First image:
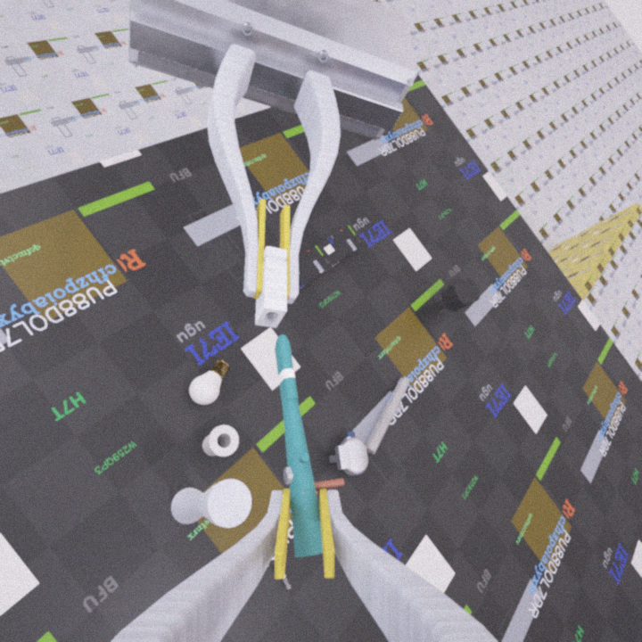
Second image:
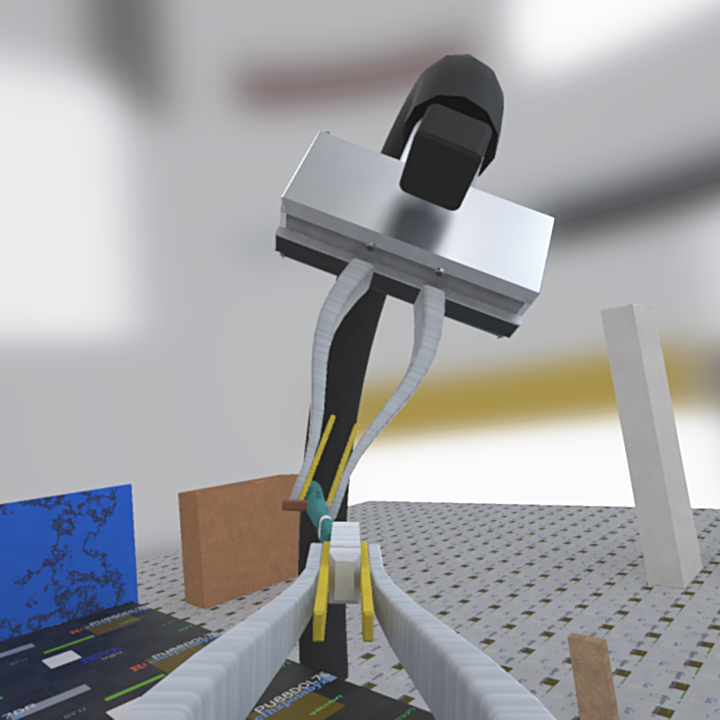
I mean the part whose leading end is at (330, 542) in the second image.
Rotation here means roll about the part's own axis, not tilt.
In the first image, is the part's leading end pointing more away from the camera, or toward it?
away
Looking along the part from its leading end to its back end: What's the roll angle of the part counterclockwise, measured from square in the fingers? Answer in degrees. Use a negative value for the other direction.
17
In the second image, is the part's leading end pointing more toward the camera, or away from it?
toward
